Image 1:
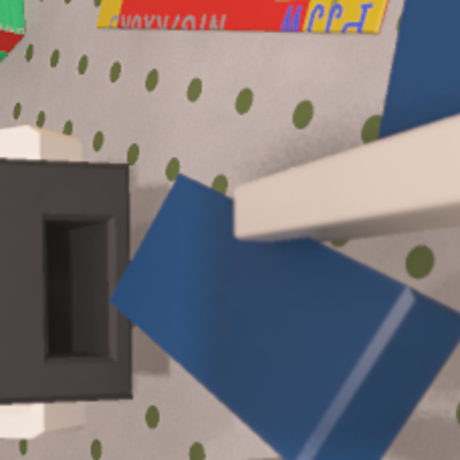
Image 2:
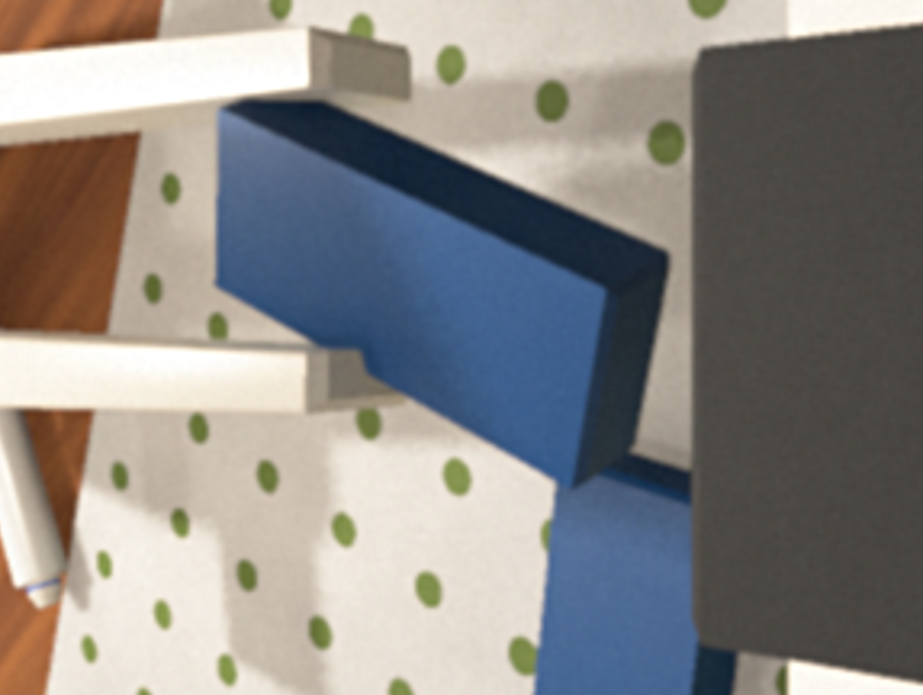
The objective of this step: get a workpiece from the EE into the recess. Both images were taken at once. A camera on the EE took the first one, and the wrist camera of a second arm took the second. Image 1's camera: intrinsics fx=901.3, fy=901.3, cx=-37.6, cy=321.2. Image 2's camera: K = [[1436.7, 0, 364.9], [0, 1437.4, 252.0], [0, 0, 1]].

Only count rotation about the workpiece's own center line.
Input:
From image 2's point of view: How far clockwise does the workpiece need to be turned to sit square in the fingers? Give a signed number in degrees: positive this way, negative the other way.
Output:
22
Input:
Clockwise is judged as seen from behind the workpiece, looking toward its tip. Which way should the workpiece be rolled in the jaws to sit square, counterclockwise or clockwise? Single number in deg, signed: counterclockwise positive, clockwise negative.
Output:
22
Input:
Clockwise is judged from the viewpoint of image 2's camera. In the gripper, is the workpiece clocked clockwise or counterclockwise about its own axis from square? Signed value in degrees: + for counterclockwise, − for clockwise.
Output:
22
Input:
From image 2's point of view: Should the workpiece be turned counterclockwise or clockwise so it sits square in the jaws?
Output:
clockwise
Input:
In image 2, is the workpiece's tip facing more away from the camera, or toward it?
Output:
toward
